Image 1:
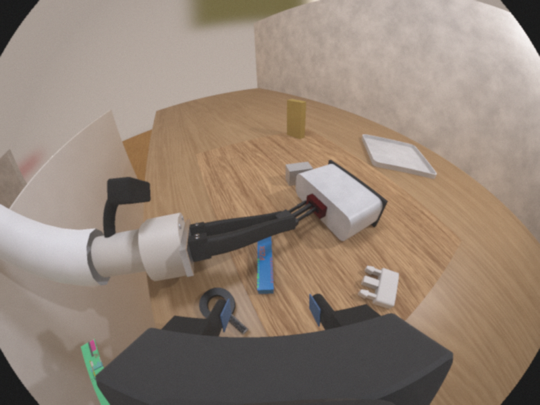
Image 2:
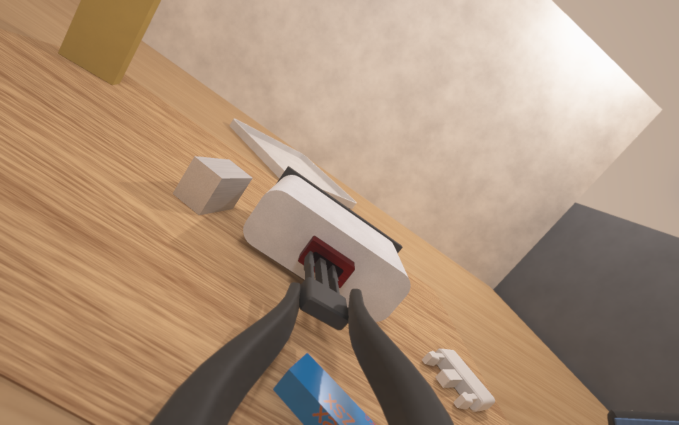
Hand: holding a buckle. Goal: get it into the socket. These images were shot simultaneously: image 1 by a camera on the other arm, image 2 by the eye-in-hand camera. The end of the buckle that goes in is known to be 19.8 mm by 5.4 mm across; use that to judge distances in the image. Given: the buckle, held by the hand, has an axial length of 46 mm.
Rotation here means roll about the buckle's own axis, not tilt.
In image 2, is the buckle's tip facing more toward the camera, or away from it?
away
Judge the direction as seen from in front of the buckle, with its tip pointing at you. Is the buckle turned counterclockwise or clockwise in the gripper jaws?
counterclockwise
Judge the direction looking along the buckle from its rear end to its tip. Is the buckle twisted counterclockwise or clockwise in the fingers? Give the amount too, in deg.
clockwise, 32°
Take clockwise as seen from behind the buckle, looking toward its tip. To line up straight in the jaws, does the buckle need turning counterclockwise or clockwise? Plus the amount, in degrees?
counterclockwise, 32°
